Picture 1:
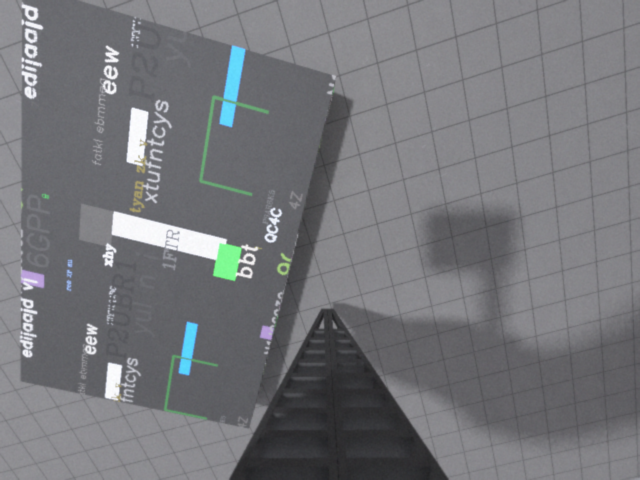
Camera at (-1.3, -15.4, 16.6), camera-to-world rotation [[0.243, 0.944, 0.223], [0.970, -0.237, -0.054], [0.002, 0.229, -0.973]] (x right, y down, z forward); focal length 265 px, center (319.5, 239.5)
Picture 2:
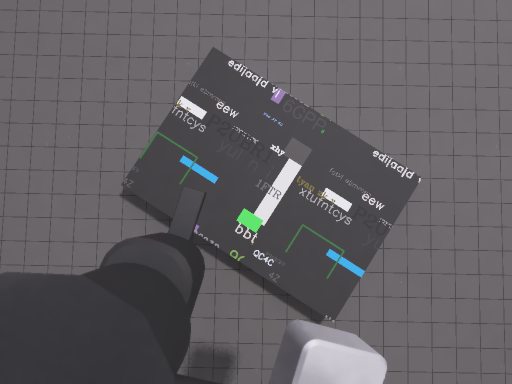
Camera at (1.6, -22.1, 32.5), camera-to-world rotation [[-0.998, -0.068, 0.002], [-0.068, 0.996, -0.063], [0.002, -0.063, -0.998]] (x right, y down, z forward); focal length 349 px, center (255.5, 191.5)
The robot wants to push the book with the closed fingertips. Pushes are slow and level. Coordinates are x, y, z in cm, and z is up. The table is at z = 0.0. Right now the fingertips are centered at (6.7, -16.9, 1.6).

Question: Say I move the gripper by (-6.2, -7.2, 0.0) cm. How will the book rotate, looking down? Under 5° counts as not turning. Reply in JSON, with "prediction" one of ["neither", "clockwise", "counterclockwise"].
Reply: {"prediction": "neither"}
